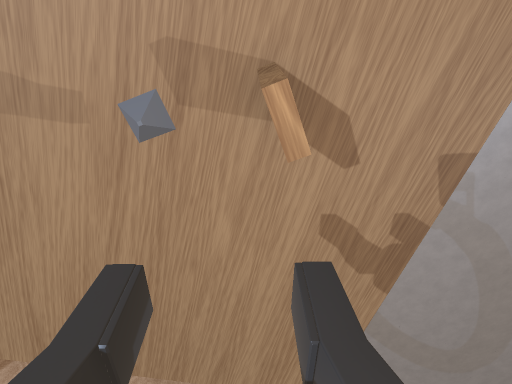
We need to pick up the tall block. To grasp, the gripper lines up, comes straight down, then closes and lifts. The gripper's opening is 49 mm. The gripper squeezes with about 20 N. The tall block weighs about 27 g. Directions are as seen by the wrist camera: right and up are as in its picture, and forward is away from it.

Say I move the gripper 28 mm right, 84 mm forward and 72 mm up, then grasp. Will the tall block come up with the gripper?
Yes

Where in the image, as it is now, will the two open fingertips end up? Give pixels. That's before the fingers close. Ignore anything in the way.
(242, 128) and (321, 128)

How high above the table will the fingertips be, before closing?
49 mm

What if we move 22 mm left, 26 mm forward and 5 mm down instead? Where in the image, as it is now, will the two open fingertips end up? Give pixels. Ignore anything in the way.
(119, 279) and (234, 277)

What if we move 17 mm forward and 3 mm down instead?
(164, 281) and (287, 279)
